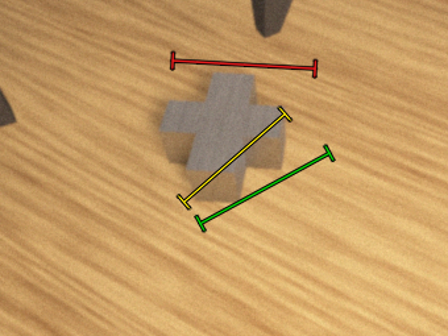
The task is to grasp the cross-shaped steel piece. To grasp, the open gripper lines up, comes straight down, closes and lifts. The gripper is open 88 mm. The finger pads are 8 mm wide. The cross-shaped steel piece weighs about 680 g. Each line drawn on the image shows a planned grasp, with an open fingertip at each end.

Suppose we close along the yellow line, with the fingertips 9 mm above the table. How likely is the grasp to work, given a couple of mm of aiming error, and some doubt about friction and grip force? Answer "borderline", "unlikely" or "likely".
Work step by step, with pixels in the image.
Open fingertips: (183, 202) and (284, 114)
Way in: clear.
The fingers overlap it by 19 mm from their tips.
Width at the pads: 68 mm
Once gripped, the pads press on it about 15° from head-on.
Weight: about 680 g
Center of mass: (226, 135), 13 mm horizontally from the middle of where it's gripped
The pads can hold that.
Answer: likely
